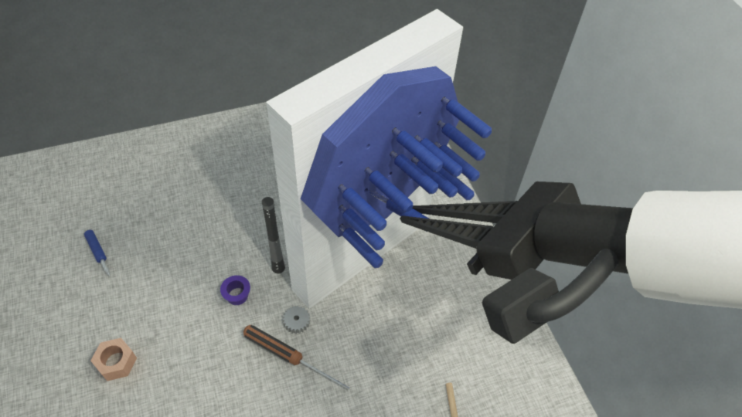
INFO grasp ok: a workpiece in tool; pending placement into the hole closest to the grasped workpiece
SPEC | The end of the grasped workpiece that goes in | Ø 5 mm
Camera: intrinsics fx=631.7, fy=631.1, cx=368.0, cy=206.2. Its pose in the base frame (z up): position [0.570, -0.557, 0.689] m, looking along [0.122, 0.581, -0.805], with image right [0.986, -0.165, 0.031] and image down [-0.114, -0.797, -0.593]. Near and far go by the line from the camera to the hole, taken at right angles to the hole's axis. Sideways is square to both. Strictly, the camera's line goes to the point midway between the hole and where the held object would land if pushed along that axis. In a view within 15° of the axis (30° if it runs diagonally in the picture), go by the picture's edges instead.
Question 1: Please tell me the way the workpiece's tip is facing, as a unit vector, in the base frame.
[-0.63, 0.76, -0.14]

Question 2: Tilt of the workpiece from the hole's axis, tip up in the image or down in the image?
Down

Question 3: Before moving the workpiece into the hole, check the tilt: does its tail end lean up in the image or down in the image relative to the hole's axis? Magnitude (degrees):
11° up

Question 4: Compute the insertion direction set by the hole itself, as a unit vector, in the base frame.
[-0.52, 0.85, 0.00]

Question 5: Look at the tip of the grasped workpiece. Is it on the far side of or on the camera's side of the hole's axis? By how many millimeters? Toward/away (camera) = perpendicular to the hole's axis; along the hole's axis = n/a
2.5 mm to the camera's side

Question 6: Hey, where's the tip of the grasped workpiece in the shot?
[368, 190]

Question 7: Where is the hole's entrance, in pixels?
[365, 190]

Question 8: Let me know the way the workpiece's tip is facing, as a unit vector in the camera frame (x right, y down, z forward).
[-0.75, -0.45, 0.48]

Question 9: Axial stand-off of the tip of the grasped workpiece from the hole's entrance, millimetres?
2.8 mm

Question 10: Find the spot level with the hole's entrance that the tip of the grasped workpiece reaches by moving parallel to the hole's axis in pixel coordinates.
[366, 188]

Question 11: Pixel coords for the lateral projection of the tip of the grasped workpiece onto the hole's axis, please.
[367, 192]
